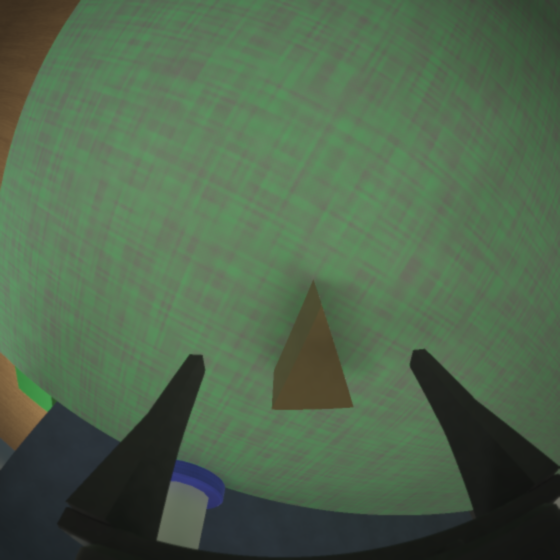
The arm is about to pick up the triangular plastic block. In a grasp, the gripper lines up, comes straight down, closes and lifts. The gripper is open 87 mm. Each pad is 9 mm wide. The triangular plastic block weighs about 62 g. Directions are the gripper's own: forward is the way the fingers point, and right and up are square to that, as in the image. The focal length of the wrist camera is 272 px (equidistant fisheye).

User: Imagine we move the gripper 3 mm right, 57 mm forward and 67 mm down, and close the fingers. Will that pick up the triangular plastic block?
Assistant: No.

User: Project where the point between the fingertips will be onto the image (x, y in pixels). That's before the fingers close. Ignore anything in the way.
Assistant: [304, 392]
